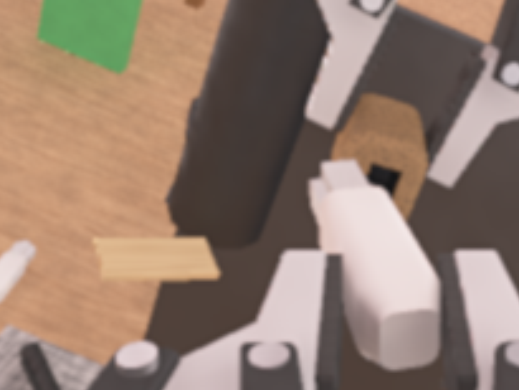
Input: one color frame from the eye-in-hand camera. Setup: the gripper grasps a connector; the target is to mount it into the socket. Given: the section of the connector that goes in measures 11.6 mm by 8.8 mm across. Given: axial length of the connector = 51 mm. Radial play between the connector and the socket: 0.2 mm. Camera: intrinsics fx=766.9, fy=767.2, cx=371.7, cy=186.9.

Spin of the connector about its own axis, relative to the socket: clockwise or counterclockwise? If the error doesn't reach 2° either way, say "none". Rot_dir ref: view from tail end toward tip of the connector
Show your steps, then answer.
Across its tip, its midline runs from [315, 190] to [360, 186]
Matched to the socket, that would run from [316, 184] to [359, 192]
So it's rolled about 18° counterclockwise
Answer: counterclockwise
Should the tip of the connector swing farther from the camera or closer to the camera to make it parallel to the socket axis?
closer
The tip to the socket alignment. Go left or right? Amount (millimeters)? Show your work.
Tip at [338, 188], socket at [378, 191]
Gap along the axis ≈ 8.6 mm
Pushed straight in, it lands at [339, 169]
Its miss has a component of 39.1 px left
Scale that way ≈ 4.82 px/mm
Offset = 39.1 / 4.82 = 8.1 mm
Answer: 8.1 mm right
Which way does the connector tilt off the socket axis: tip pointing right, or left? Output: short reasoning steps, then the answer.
Tip at [338, 188]
50 mm back along its center line: [407, 335]
If it were straight, that would be at [324, 351]
The difference has a component of 82.8 px right
At about 7.24 px/mm, that's 82.8 / 7.24 = 11.4 mm
Its tail end leans asin(11.4 / 50) = 13° that way, so its tip points left
Answer: left
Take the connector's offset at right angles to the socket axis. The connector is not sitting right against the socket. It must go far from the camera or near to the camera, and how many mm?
Far from the camera, by 4.8 mm.
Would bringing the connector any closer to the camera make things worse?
Yes
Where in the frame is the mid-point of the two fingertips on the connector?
[390, 280]
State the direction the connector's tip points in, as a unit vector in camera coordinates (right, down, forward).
[-0.23, -0.41, 0.88]
